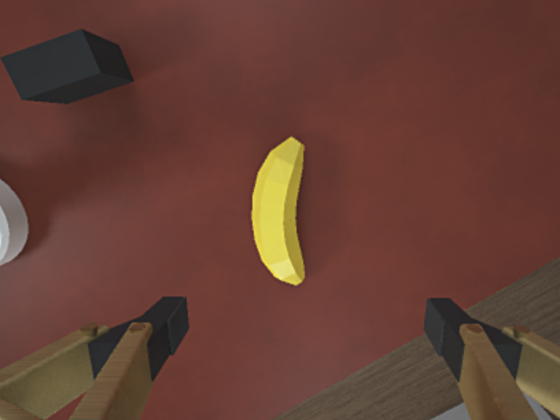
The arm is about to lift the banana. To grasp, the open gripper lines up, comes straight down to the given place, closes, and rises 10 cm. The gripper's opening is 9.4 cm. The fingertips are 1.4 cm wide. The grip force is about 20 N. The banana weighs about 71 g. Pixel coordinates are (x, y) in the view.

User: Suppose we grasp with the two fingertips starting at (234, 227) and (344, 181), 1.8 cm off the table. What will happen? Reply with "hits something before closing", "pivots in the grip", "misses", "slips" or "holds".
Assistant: slips
